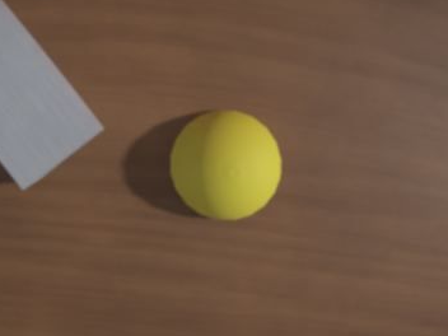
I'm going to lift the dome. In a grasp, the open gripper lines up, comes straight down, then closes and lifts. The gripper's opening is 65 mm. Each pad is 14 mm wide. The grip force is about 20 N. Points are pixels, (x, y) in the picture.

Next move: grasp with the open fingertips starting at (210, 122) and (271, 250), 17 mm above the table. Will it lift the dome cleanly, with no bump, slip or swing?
No.
